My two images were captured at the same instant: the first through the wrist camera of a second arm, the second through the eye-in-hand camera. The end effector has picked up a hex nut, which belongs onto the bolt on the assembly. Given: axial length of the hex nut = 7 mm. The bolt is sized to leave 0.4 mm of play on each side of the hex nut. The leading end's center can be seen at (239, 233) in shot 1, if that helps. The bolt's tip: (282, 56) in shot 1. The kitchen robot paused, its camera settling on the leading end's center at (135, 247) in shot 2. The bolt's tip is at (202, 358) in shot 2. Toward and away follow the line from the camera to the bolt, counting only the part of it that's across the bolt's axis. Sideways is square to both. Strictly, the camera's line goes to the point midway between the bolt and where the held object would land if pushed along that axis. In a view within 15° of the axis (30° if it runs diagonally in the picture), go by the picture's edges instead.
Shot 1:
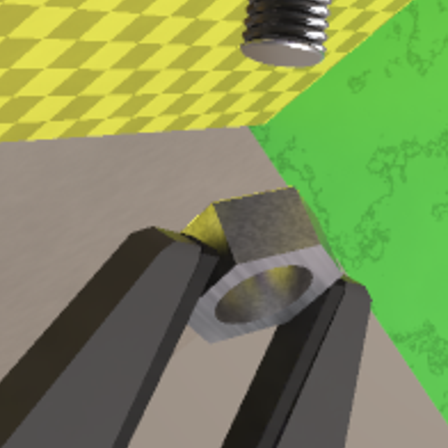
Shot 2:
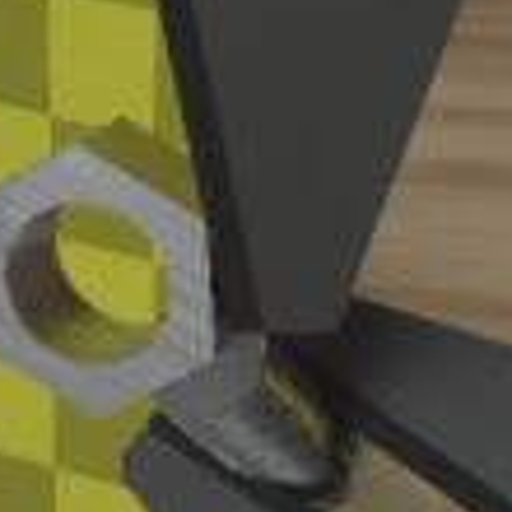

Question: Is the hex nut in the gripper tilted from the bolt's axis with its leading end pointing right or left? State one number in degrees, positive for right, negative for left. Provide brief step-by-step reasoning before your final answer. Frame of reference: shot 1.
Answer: Leading end at (239, 233)
10 mm back along its center line: (276, 325)
If it were straight, that would be at (224, 346)
The difference has a component of 49.1 px right
At about 11.97 px/mm, that's 49.1 / 11.97 = 4.1 mm
Its tail end leans asin(4.1 / 10) = 24° that way, so its leading end points left
Answer: -24
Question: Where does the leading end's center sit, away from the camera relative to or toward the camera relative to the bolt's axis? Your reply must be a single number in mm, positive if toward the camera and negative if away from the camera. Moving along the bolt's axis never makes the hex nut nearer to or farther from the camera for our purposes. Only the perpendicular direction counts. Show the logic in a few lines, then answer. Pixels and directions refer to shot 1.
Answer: Shot 1: leading end at (239, 233), bolt at (282, 56)
Shot 2: leading end at (135, 247), bolt at (202, 358)
Let g be the gap along the axis, d the offset away from shot 1's camera, and s the offset to the right in shot 1
s ≈ -1.7 mm
In shot 1 it looks 16.6 mm out along the axis: 0.96 g + 0.29 d = 16.6
In shot 2 it looks 6.7 mm out along the axis: 0.35 g + 0.93 d + 0.12 s = 6.7
Solving: g = 17.0 mm, d = 1.0 mm
Answer: -1.0
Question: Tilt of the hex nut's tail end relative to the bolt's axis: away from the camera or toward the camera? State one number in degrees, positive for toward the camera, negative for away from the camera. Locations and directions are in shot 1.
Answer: 24
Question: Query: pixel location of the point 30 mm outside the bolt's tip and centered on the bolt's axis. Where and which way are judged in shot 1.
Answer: (240, 381)
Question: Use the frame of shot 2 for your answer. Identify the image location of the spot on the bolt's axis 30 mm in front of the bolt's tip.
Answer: (44, 208)
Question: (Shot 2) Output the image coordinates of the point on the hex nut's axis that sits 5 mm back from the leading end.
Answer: (101, 274)
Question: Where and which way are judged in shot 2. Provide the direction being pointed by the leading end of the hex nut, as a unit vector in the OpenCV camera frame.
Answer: [0.08, -0.35, 0.93]
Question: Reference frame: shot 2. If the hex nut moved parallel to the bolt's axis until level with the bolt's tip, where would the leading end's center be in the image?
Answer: (213, 328)
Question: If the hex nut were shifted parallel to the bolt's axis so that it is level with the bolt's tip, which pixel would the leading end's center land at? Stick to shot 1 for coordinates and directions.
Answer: (263, 57)
